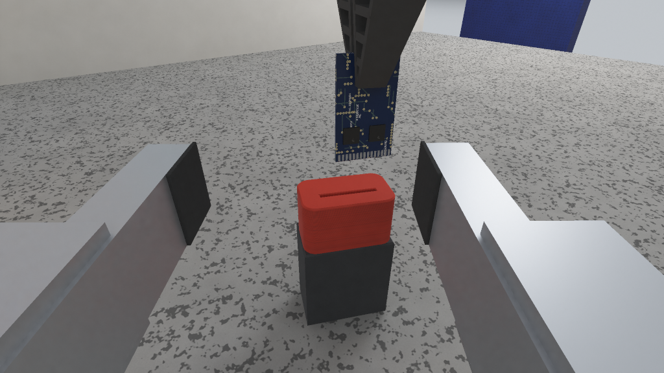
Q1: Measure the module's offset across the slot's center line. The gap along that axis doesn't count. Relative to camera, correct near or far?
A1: Near
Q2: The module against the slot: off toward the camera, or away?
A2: away
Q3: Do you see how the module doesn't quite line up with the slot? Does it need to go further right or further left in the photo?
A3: It needs to go further left.
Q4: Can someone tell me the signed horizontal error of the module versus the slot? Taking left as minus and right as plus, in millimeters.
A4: +7 mm
